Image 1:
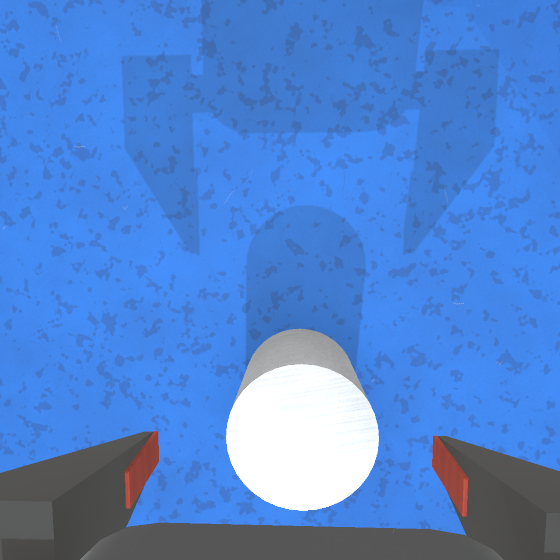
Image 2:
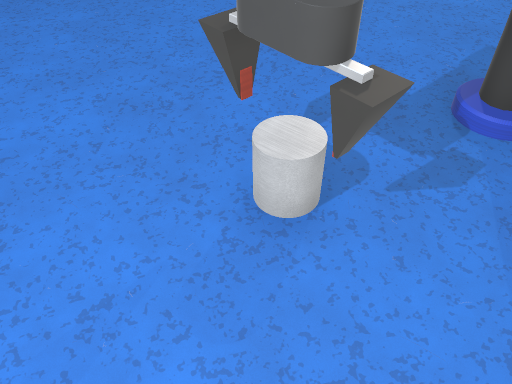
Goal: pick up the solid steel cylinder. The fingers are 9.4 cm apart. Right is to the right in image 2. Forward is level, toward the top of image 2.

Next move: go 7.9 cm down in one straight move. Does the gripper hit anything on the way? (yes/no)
yes
